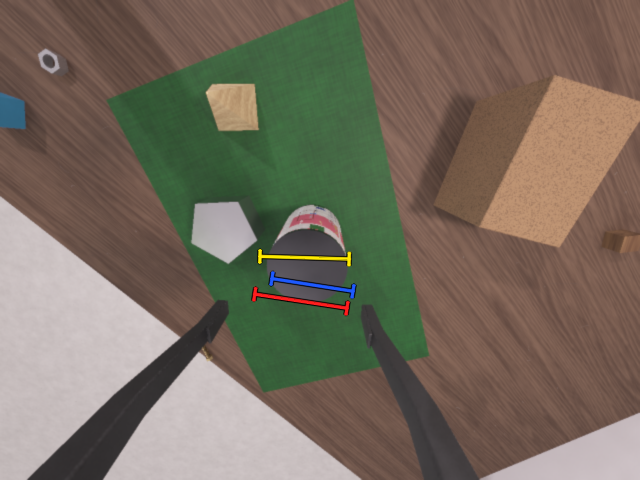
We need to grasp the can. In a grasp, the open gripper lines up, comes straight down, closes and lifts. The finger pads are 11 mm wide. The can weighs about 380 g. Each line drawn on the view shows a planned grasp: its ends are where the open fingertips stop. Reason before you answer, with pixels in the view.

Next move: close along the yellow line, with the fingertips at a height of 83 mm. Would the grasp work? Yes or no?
Open fingertips: (259, 256) and (349, 258)
Way in: clear.
The fingers overlap it by 27 mm from their tips.
Width at the pads: 73 mm
Once gripped, the pads press on it head-on.
Weight: about 380 g
Center of mass: (310, 246), 2 mm horizontally from the middle of where it's gripped
The pads can hold that.
Answer: Yes
